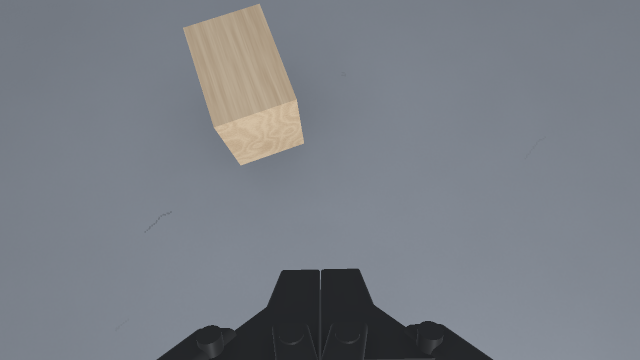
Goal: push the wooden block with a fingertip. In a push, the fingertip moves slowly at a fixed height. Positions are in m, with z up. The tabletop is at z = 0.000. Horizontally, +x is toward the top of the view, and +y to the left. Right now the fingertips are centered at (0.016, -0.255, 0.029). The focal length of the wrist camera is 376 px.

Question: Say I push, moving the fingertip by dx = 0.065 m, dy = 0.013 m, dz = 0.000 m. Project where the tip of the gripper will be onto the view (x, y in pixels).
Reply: (278, 79)

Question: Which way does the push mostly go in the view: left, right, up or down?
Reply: up

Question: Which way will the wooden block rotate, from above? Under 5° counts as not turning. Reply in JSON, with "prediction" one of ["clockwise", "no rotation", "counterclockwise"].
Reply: {"prediction": "counterclockwise"}

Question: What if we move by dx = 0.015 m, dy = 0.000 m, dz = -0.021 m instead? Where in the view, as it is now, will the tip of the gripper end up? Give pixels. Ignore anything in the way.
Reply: (322, 254)

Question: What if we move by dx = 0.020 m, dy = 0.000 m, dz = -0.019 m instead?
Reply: (322, 237)

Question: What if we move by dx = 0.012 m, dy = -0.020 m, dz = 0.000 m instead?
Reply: (397, 257)

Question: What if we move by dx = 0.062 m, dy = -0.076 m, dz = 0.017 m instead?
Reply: (623, 48)

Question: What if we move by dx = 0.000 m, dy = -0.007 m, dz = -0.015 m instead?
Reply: (345, 304)
